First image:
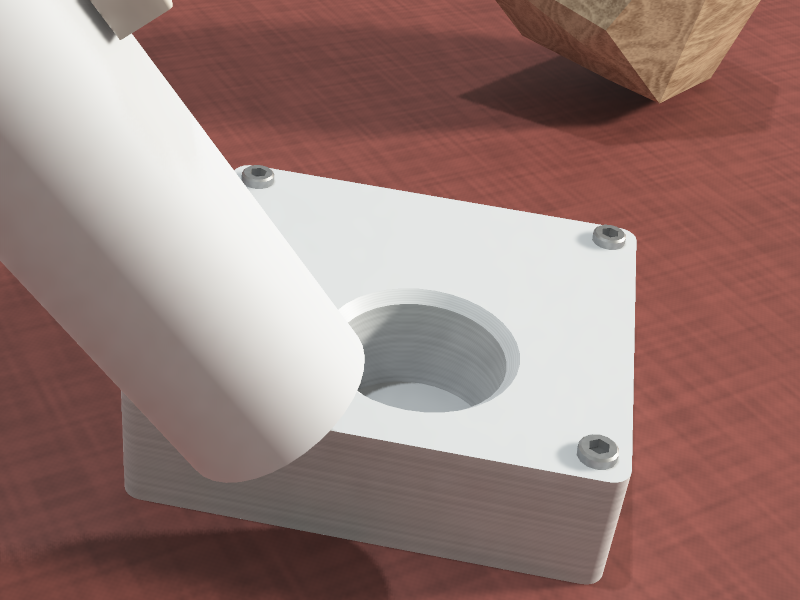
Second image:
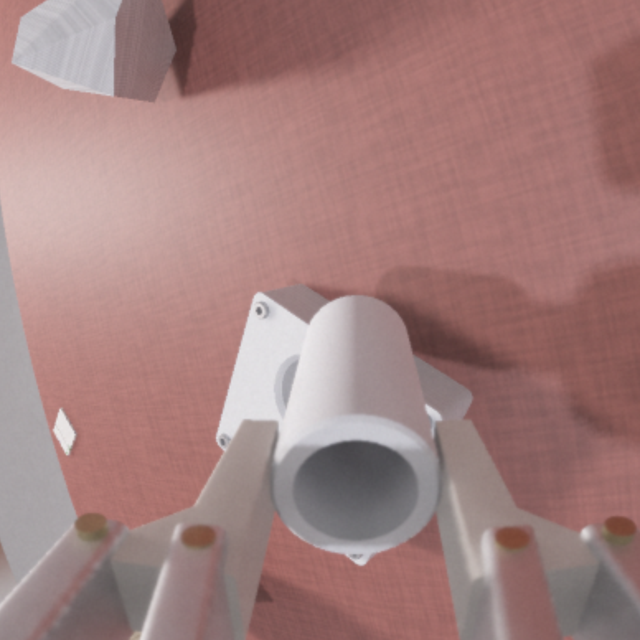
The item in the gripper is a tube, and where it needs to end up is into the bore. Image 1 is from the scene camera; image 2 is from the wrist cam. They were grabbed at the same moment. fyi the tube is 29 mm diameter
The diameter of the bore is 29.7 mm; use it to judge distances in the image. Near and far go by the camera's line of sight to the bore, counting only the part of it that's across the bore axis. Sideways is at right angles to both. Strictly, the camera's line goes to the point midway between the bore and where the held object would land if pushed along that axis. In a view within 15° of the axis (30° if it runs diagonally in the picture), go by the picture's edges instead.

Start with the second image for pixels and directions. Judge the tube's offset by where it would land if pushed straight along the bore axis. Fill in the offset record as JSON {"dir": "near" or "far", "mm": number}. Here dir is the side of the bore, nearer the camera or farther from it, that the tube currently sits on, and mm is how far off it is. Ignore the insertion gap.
{"dir": "near", "mm": 40.4}

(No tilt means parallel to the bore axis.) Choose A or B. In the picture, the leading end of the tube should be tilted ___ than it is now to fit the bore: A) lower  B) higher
A

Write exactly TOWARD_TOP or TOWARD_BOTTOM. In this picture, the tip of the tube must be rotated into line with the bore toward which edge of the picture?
TOWARD_BOTTOM

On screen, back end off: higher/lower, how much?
Lower, 20°

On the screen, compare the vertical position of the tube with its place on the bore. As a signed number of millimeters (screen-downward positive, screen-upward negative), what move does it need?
+9.9 mm

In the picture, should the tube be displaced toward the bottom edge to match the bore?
Yes

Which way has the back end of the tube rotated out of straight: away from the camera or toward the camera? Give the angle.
Toward the camera, 28°

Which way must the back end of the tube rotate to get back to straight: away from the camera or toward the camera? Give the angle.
Away from the camera, 28°
